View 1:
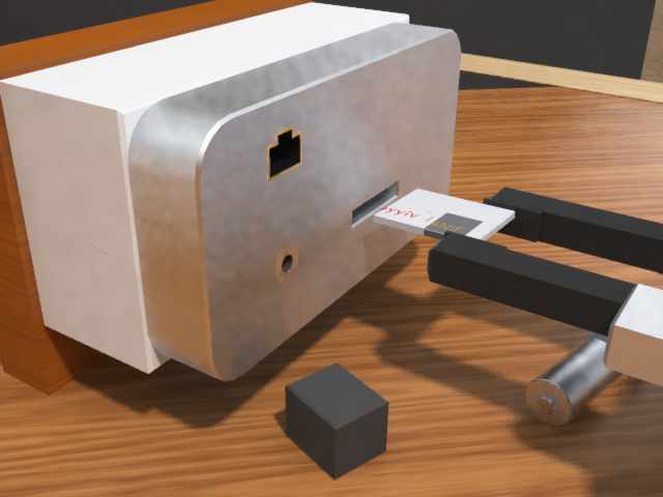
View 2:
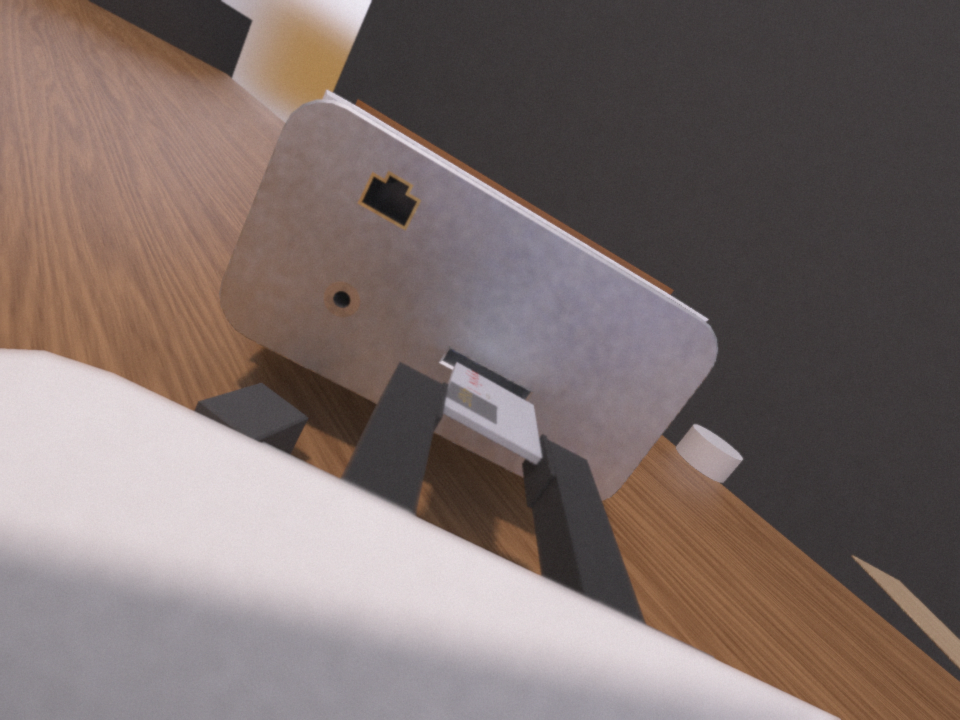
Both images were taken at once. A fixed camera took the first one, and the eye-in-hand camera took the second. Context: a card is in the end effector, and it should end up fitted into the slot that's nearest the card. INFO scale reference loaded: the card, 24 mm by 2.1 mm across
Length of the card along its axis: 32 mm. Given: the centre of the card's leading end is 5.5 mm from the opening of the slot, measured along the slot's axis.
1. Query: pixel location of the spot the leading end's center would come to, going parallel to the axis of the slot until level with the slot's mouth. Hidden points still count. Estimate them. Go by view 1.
(379, 200)

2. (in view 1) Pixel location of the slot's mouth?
(376, 203)

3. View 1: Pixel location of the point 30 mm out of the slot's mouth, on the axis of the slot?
(470, 228)

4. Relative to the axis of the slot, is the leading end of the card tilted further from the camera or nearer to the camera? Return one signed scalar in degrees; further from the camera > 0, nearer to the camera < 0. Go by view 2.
4.1

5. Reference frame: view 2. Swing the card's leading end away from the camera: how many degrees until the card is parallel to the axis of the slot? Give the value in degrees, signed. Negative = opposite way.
-4.1

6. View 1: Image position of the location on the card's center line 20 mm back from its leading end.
(456, 219)

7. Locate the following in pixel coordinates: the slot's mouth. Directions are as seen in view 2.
(487, 377)

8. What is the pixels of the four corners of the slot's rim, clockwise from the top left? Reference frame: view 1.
(353, 212), (398, 182), (397, 195), (352, 226)

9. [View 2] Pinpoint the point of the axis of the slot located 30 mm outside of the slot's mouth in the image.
(487, 425)

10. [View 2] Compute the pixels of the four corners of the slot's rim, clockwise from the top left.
(449, 348), (531, 392), (523, 404), (442, 361)

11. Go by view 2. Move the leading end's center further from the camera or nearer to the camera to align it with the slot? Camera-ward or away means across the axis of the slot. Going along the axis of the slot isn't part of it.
Nearer

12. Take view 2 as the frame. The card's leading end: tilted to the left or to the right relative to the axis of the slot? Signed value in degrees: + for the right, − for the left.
1.8

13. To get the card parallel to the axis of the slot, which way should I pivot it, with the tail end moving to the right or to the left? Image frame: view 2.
Right

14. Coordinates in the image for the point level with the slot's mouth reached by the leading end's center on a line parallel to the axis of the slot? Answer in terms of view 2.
(493, 379)

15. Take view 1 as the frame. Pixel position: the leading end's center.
(395, 204)

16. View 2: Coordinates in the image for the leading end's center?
(493, 386)

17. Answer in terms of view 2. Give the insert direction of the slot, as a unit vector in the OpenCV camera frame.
[0.01, -0.33, 0.94]
